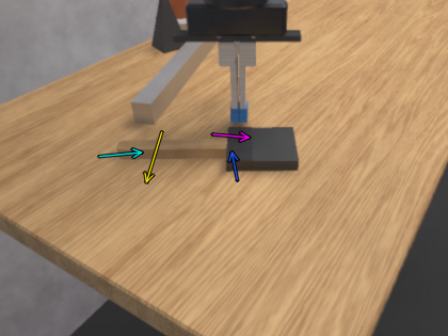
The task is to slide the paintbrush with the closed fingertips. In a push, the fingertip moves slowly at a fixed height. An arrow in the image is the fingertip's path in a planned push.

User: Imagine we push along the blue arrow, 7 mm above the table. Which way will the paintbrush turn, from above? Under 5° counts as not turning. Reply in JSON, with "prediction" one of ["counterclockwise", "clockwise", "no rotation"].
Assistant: {"prediction": "no rotation"}
